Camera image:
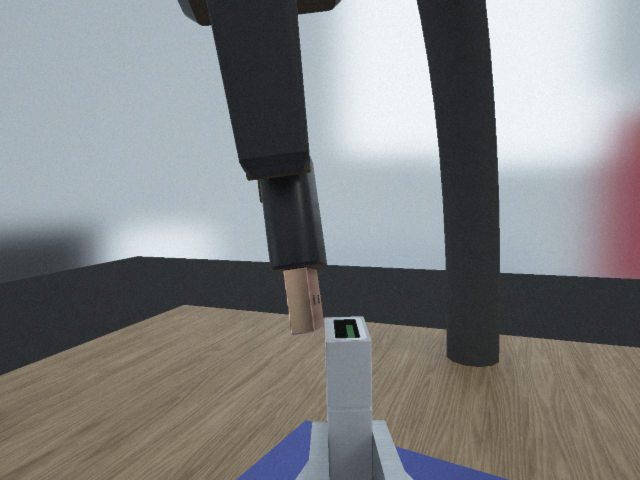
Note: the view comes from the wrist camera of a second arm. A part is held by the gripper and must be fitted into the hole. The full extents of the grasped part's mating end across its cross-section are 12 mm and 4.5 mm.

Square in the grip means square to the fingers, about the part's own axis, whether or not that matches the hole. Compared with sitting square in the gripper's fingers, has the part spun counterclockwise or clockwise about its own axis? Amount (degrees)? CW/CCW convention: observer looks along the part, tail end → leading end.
9° clockwise
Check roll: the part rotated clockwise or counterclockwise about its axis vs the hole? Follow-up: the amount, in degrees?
8° clockwise
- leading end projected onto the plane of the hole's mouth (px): (309, 339)
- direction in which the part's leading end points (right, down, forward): [0.14, 0.98, -0.13]
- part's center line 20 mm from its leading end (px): (295, 229)
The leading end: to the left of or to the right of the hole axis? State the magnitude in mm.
7.4 mm left
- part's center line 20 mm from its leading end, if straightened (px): (305, 227)
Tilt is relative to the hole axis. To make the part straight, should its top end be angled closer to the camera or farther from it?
It should be angled closer to the camera.
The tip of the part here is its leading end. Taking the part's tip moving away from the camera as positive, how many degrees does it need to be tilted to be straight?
14°
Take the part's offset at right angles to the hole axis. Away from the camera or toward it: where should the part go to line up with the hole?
Away from it
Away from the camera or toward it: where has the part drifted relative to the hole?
Toward it
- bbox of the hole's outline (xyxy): [333, 319, 360, 338]
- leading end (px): (309, 330)
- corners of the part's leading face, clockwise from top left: (291, 335), (303, 329), (324, 326), (315, 332)
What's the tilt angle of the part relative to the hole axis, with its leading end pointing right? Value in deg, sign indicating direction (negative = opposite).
7
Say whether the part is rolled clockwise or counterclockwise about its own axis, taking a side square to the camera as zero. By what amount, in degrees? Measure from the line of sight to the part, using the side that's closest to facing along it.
11° clockwise
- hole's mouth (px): (346, 328)
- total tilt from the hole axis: 16°
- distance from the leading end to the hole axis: 9.7 mm
